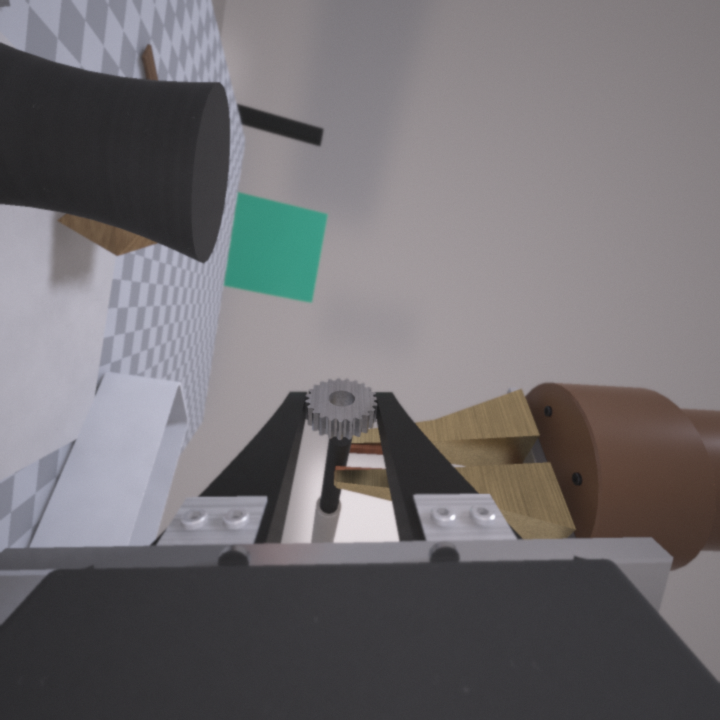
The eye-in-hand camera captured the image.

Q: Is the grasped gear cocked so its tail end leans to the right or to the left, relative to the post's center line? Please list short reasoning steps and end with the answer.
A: Leading end at (341, 415)
10 mm back along its center line: (341, 395)
If it were straight, that would be at (343, 399)
The difference has a component of 2.6 px to the left
At about 2.63 px/mm, that's 2.6 / 2.63 = 1.0 mm
Its tail end leans asin(1.0 / 10) = 6° that way, so its leading end points to the right
Answer: left

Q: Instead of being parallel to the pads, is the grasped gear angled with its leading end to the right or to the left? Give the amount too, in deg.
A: left, 2°

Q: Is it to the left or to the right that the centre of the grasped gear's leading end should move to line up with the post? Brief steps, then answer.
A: Leading end at (341, 415), post at (340, 436)
Gap along the axis ≈ 13.5 mm
Pushed straight on, it lands at (337, 435)
Its miss has a component of 3.3 px to the left
Scale that way ≈ 2.39 px/mm
Offset = 3.3 / 2.39 = 1.4 mm
Answer: right

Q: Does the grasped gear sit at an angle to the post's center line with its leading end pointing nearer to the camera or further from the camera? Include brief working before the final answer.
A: Leading end at (341, 415)
10 mm back along its center line: (341, 395)
If it were straight, that would be at (343, 399)
The difference has a component of 4.0 px further from the camera
At about 1.97 px/mm, that's 4.0 / 1.97 = 2.0 mm
Its tail end leans asin(2.0 / 10) = 12° that way, so its leading end points nearer to the camera
Answer: nearer

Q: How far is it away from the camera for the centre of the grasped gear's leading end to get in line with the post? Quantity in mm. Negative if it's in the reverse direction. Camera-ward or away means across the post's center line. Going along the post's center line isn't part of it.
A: 0.0

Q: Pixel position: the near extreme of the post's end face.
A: (339, 446)

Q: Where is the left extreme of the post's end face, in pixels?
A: (329, 434)

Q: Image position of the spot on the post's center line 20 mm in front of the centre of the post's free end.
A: (346, 405)

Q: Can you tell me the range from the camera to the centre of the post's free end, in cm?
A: 17.0 cm
